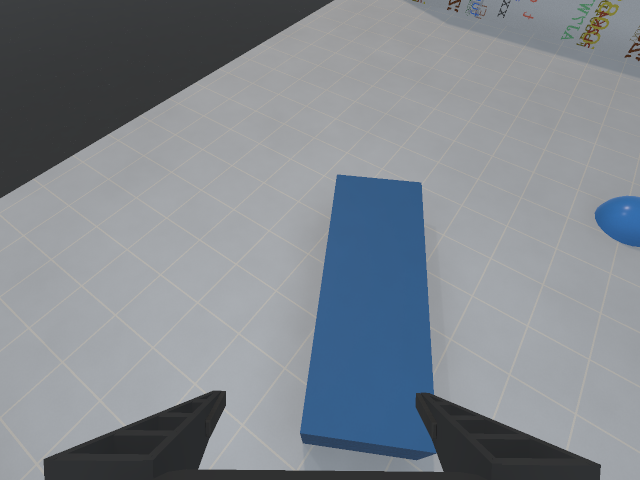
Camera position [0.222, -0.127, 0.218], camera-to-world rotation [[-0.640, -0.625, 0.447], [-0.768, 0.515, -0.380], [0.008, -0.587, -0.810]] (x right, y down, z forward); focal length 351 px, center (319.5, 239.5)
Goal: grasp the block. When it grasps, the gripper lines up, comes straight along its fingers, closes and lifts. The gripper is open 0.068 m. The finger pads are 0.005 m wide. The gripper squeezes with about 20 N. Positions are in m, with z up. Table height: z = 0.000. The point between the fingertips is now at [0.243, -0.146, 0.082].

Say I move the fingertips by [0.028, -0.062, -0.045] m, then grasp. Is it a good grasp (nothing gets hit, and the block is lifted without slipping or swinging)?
Yes

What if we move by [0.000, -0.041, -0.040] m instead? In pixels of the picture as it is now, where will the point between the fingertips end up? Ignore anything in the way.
[383, 359]
